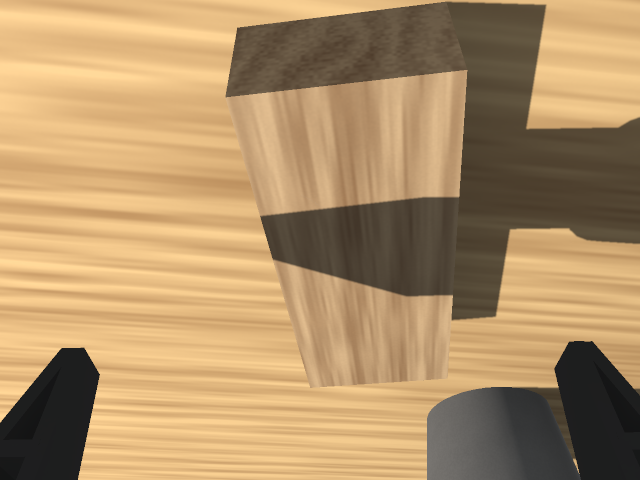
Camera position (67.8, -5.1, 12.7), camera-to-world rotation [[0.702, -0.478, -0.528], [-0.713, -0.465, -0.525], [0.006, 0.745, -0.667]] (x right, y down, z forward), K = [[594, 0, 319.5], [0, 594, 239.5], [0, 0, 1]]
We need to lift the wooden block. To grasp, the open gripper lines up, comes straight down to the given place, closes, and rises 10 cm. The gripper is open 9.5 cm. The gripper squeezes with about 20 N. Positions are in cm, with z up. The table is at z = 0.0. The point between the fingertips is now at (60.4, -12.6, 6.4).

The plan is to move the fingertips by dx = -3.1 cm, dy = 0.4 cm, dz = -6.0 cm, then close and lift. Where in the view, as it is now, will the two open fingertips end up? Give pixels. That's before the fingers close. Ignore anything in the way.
(77, 215) and (401, 210)

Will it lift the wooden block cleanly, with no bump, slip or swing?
No

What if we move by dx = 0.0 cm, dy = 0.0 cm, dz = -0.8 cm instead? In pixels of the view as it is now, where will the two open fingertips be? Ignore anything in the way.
(101, 328) and (550, 322)

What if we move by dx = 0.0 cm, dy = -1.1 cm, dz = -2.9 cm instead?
(161, 274) and (550, 268)
